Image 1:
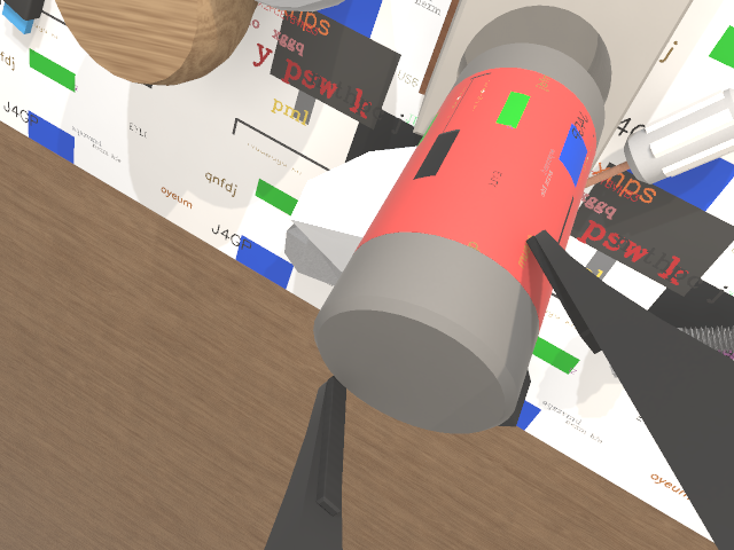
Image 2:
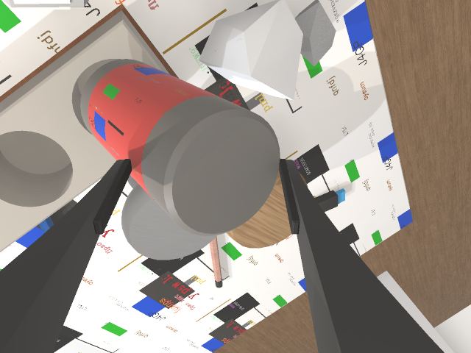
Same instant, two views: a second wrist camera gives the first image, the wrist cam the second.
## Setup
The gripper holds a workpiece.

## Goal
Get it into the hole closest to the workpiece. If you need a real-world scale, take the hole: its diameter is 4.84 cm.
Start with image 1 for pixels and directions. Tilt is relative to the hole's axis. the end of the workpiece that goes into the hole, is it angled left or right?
right
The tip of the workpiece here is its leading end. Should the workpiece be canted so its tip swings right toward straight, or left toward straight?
Left
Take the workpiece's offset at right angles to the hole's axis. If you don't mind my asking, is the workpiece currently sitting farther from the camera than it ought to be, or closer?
farther
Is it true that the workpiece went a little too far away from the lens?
Yes
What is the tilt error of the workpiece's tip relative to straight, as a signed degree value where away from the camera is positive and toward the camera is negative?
-11°
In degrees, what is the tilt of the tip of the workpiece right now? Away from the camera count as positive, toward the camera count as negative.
-11°
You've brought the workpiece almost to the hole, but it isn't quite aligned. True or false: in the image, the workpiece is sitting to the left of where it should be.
True
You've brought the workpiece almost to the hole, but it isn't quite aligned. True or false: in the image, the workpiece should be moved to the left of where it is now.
False
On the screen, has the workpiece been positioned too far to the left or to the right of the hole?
It has been positioned too far to the left.
